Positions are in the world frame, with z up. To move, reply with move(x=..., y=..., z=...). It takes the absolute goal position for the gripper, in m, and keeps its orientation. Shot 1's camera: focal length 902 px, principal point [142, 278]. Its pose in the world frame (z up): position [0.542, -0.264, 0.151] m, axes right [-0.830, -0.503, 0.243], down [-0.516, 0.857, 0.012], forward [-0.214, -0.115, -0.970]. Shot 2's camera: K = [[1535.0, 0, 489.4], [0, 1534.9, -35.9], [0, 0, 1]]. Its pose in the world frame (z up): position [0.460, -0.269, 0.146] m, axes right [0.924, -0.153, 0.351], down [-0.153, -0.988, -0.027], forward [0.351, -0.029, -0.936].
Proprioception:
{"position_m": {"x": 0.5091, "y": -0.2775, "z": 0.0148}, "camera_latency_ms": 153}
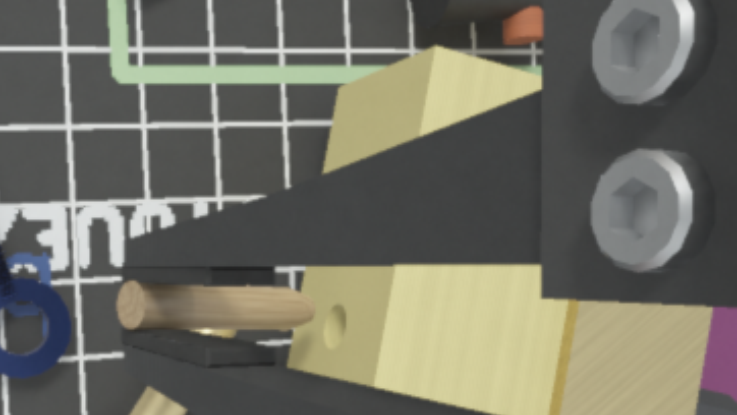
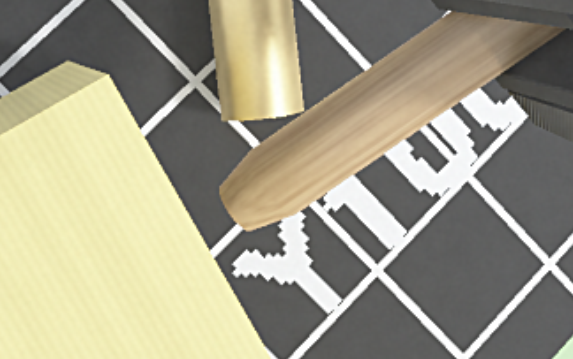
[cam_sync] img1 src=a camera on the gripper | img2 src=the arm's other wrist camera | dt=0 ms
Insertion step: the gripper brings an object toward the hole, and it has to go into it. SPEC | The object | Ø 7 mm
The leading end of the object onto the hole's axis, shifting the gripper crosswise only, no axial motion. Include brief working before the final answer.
Now at {"x": 0.5091, "y": -0.2775, "z": 0.0148}
Move by {"x": -0.0006, "y": 0.0017, "z": 0.0015}
x: 0.5091 - 0.0006 = 0.5085
y: -0.2775 + 0.0017 = -0.2758
z: 0.0148 + 0.0015 = 0.0163
So: move(x=0.5085, y=-0.2758, z=0.0163)

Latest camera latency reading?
153 ms
